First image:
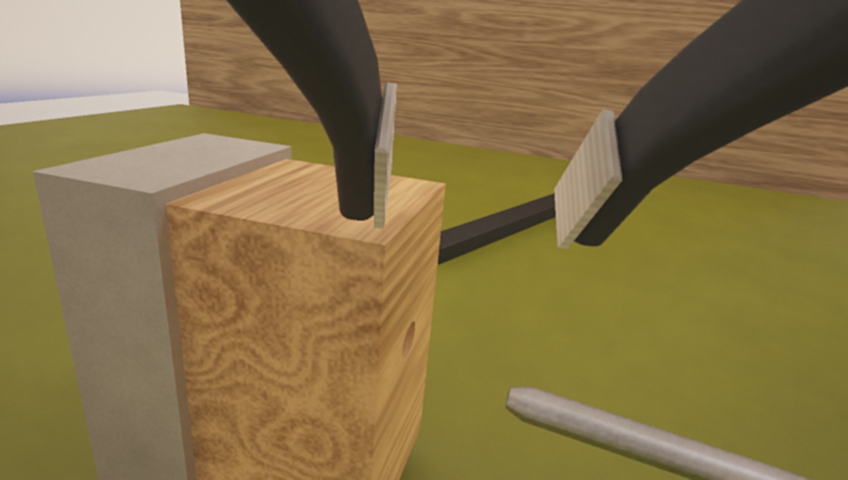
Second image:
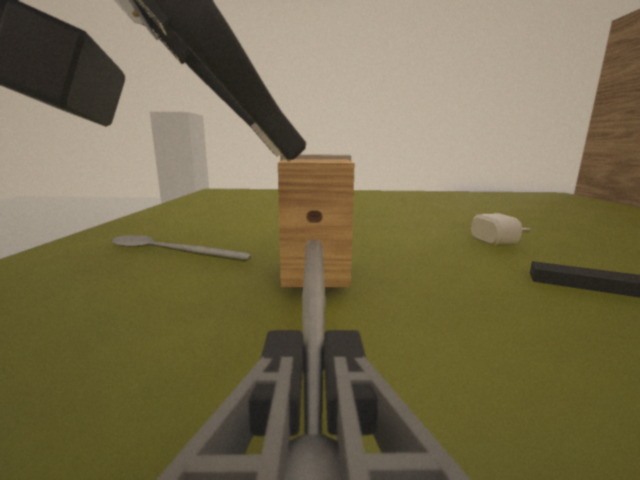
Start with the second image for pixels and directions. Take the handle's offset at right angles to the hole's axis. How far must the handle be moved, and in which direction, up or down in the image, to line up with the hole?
8.3 mm up
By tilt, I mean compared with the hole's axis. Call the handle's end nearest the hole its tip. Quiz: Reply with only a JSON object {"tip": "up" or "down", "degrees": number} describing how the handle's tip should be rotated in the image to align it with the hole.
{"tip": "down", "degrees": 6}
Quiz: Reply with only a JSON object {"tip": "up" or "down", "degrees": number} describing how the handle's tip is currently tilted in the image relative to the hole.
{"tip": "up", "degrees": 6}
